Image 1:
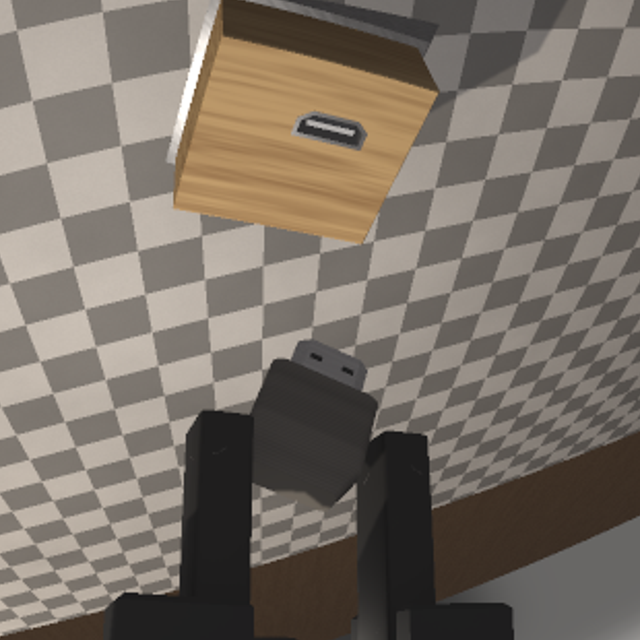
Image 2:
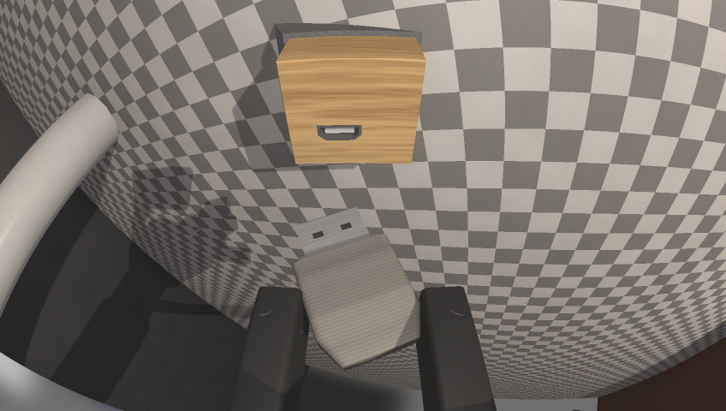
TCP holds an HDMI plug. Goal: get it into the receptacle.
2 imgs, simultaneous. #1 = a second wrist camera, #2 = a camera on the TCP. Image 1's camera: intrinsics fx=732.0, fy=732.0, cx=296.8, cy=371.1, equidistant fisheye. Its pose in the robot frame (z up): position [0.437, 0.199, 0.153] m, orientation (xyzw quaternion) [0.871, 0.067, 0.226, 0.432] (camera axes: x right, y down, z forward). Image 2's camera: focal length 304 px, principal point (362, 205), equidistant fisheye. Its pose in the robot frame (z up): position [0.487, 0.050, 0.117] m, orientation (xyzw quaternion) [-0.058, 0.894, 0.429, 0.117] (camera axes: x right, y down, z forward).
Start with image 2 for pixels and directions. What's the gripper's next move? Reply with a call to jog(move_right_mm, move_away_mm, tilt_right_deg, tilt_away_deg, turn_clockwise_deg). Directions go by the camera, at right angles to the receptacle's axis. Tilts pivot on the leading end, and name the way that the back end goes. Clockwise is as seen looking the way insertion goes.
jog(1.3, 16.4, -21, 2, 0)
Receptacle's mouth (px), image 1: (331, 129)
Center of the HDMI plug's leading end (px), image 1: (332, 356)
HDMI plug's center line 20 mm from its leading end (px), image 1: (306, 434)
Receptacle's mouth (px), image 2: (339, 132)
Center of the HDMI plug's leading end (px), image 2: (327, 220)
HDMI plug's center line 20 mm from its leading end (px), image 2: (358, 301)
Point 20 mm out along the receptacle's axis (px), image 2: (336, 169)
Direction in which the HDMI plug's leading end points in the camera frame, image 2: [-0.36, -0.74, 0.57]
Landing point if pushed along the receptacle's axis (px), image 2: (339, 95)
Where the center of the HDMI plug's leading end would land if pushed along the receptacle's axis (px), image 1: (304, 185)
